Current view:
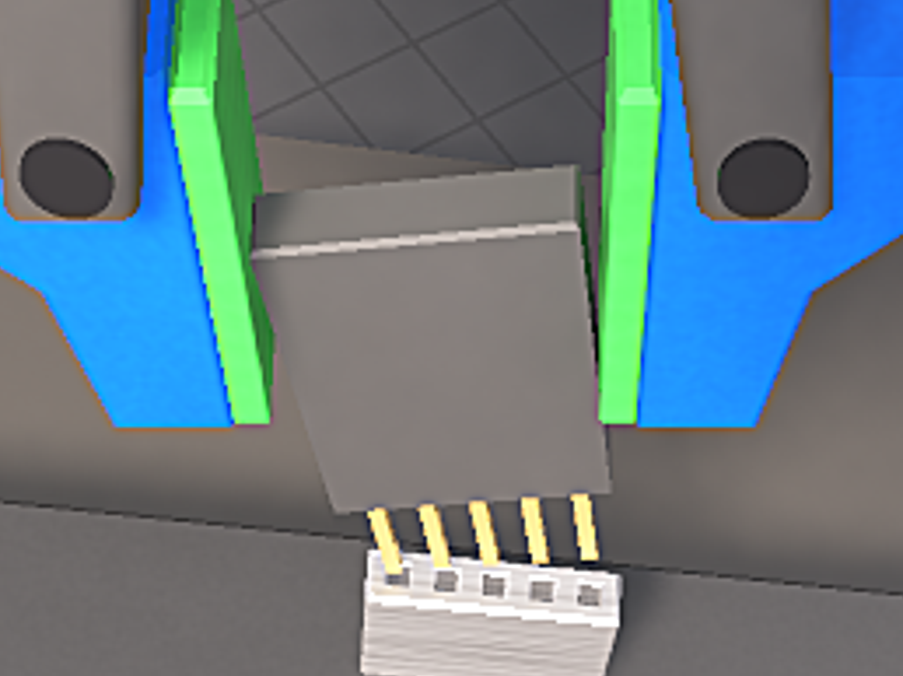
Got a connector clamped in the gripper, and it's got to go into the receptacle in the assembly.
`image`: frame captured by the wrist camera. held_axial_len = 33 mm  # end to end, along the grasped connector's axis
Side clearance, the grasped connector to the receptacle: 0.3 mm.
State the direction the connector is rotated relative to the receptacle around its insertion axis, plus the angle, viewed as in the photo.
counterclockwise, 2°

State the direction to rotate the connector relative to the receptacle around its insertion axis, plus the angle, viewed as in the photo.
clockwise, 2°

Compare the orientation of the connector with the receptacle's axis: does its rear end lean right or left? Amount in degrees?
Left, 13 degrees

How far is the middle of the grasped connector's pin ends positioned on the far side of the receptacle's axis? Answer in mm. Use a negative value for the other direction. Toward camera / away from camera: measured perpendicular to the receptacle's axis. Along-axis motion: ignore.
0.1
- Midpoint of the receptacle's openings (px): (495, 584)
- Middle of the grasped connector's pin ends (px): (491, 559)
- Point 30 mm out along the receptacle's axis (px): (547, 289)
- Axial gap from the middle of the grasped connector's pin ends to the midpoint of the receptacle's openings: 2.8 mm
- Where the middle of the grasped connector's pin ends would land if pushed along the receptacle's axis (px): (487, 581)
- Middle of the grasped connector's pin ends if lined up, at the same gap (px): (499, 561)
